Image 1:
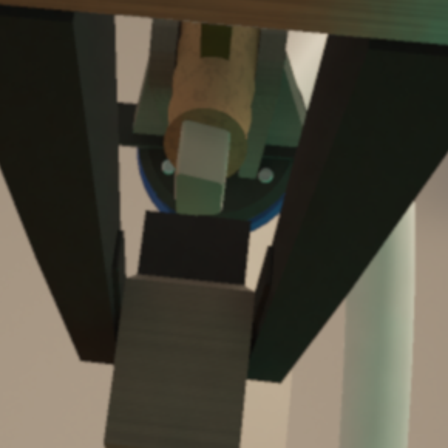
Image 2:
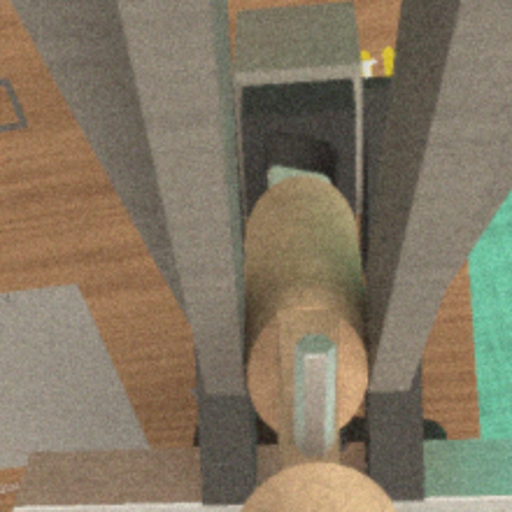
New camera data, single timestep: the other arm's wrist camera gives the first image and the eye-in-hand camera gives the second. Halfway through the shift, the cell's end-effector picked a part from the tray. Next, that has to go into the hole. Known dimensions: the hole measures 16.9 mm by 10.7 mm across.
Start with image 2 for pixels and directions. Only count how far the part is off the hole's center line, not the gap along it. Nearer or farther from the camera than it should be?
nearer

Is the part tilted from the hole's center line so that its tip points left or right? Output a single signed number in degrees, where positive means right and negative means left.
-1

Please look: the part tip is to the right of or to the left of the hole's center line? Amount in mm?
0.3 mm left

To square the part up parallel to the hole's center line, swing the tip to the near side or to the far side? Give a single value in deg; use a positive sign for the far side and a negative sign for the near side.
1
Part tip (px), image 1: [198, 197]
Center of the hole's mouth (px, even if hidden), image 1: [194, 250]
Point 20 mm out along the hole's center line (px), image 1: [205, 151]
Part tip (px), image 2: [299, 208]
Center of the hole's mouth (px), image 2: [300, 183]
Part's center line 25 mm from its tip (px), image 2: [303, 309]
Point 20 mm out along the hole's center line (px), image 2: [302, 252]
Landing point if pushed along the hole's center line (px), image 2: [298, 169]
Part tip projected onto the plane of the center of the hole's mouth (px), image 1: [191, 257]
